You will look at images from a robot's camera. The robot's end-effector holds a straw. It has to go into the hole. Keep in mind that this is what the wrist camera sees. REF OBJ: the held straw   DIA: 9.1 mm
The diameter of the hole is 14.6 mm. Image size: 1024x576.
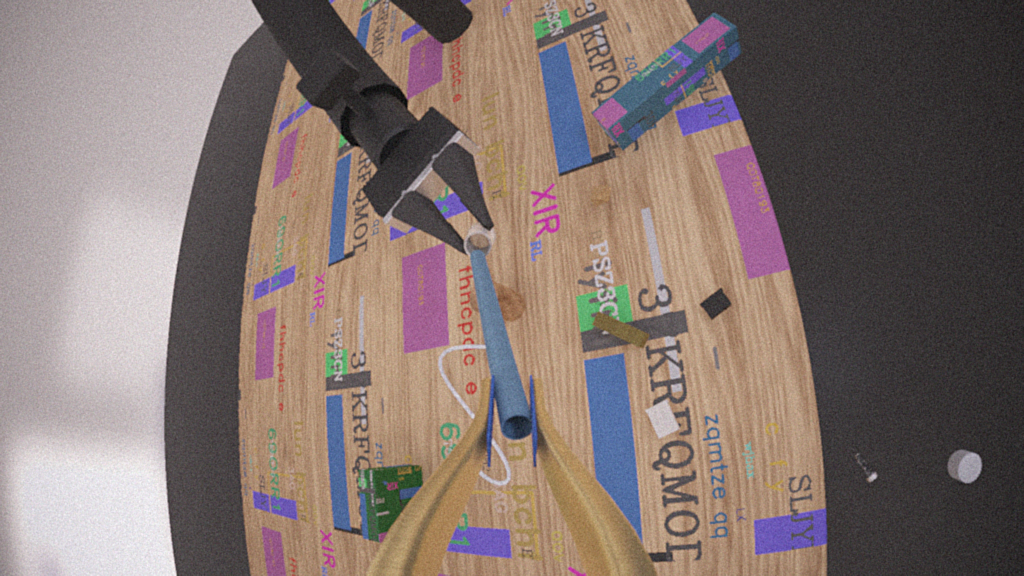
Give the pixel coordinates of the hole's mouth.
[477, 245]
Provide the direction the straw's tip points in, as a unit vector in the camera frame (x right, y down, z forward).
[-0.13, -0.34, 0.93]
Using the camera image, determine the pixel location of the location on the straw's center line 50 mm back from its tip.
[483, 285]
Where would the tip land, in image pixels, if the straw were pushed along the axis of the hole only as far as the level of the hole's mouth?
[478, 254]
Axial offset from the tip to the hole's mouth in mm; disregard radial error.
Hard to tell when looking along the axis: roughly 0 to 16 mm. A side view would help.
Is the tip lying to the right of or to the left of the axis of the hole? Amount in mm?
Right, 0.2 mm
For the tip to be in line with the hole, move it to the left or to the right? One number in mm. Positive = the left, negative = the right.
+0.2
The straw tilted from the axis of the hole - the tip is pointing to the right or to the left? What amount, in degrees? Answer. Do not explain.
Left, 7.7°
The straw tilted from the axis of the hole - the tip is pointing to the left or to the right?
Left
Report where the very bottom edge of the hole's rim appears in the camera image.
[478, 256]
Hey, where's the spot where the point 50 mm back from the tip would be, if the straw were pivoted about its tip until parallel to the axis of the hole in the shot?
[470, 278]
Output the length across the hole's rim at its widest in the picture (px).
24 px
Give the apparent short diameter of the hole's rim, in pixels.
23 px
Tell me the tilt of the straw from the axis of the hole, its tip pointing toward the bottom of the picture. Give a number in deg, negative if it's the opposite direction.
-3.9
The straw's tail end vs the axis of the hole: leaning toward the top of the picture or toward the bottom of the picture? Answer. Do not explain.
Down
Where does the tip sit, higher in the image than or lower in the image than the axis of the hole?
Lower
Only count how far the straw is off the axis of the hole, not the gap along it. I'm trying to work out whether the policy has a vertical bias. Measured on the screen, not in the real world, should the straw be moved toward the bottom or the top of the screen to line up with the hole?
Top
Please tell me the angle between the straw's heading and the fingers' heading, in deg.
8.3°
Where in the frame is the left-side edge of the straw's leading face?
[469, 257]
